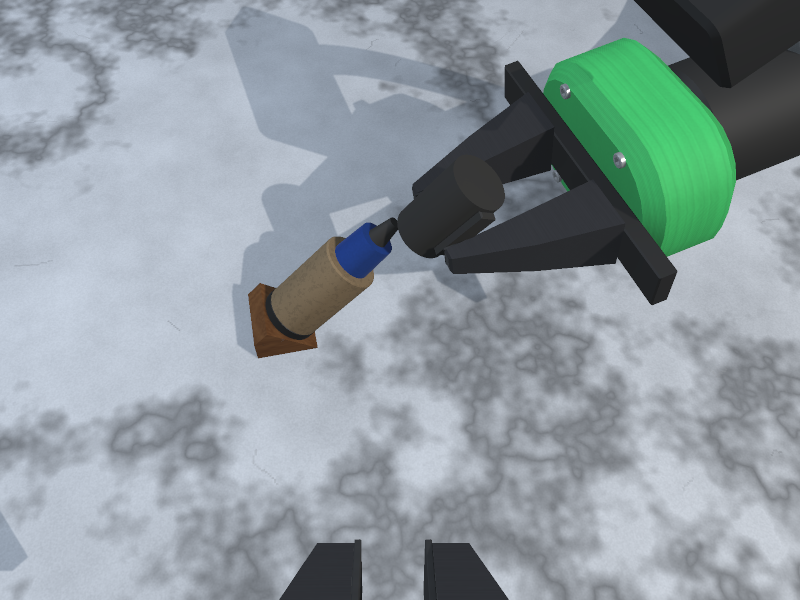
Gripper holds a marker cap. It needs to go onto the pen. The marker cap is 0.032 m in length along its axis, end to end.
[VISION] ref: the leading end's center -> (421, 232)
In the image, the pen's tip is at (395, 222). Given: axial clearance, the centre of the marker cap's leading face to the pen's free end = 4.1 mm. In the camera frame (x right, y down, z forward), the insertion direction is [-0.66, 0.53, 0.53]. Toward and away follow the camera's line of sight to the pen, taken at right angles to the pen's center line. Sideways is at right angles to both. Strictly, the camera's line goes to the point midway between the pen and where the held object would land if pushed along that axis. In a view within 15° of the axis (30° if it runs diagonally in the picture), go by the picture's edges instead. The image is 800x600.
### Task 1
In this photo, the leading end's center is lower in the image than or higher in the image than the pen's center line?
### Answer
Lower

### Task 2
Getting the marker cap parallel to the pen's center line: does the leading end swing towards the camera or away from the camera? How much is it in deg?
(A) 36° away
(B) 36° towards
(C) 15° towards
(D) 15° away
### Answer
C

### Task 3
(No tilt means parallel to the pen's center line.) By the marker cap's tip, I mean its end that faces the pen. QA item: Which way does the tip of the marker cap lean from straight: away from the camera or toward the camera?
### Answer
The tip leans 15° away from the camera.

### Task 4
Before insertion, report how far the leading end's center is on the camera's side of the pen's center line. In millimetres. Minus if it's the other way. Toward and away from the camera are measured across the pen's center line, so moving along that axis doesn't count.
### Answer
-2.1

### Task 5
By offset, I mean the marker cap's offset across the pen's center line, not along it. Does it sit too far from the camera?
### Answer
Yes.
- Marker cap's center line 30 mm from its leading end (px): (476, 185)
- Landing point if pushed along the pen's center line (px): (413, 239)
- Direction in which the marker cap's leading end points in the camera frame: [-0.53, 0.42, 0.73]
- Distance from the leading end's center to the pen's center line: 8.7 mm
